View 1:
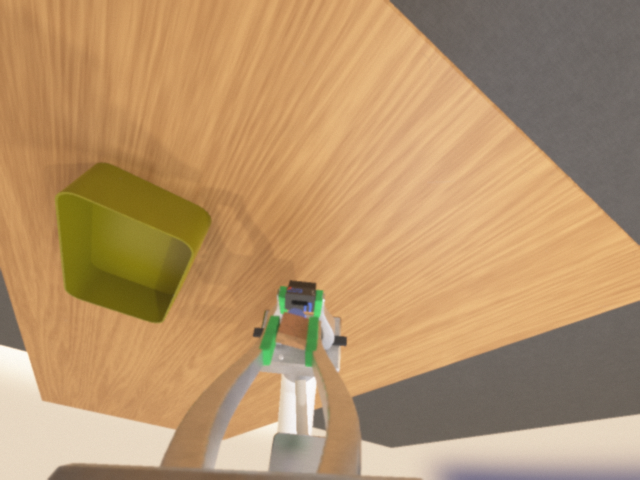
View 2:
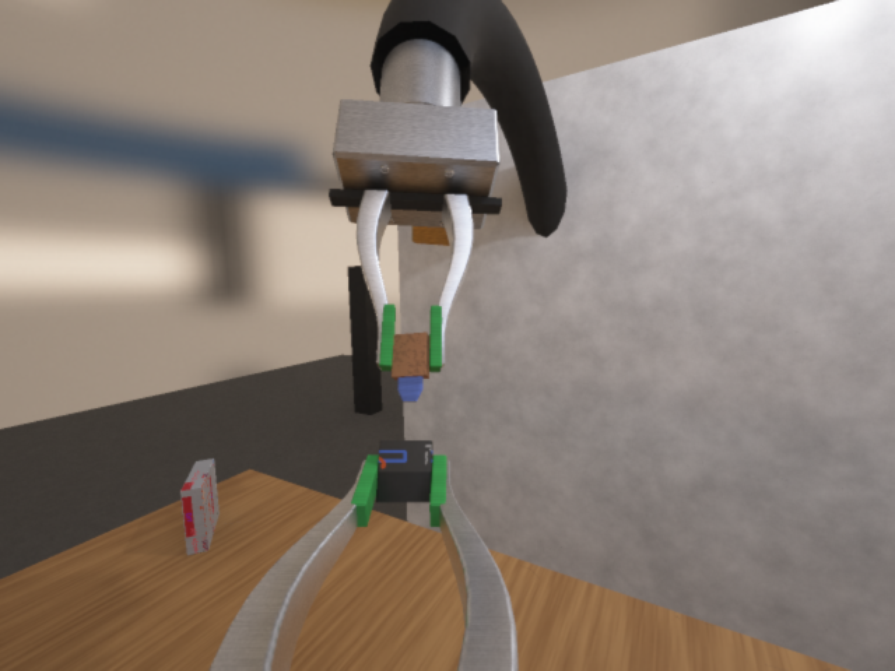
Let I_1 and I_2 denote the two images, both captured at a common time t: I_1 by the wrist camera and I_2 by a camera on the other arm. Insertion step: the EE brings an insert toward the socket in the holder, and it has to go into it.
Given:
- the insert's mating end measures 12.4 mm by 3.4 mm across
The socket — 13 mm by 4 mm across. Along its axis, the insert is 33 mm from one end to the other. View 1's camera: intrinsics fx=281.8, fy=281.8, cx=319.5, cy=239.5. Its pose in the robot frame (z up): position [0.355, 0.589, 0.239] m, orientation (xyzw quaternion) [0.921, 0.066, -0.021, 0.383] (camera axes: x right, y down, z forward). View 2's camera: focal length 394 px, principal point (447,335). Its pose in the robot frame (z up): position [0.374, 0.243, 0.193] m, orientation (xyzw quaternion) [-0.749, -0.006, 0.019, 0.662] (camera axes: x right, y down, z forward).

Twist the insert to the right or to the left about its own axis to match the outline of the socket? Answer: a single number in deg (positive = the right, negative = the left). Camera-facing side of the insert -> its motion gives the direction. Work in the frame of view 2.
+11
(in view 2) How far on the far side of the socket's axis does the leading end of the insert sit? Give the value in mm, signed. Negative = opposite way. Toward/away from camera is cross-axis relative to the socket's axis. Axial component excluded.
+5.2
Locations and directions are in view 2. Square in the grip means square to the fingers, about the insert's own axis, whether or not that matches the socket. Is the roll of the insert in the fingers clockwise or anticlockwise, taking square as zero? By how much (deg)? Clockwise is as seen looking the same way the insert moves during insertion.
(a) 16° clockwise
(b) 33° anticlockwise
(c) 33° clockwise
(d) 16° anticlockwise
a
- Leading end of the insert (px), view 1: (297,310)
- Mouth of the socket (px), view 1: (299,302)
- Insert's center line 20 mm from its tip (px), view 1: (293,327)
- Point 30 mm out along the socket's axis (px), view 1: (295,325)
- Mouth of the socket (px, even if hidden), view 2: (407,442)
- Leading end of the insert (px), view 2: (409,401)
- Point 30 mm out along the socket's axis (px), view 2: (409,376)
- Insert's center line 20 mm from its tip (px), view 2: (411,360)
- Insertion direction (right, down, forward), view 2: [0.00, 0.93, -0.38]
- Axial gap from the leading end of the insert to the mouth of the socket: 19.3 mm
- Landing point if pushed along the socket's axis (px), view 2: (408,444)
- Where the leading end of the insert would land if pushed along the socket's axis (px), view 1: (300,296)
